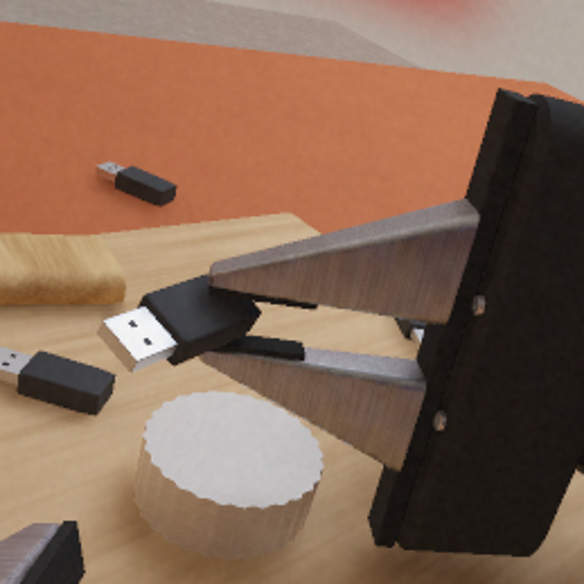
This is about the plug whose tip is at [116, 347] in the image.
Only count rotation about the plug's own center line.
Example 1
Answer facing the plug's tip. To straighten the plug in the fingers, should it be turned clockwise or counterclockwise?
Counterclockwise

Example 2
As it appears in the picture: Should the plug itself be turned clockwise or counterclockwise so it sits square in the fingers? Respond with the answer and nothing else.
Counterclockwise

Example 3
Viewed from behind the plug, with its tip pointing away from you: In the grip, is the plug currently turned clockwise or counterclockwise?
Counterclockwise

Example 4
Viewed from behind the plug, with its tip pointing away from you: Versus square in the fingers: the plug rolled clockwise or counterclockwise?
Counterclockwise
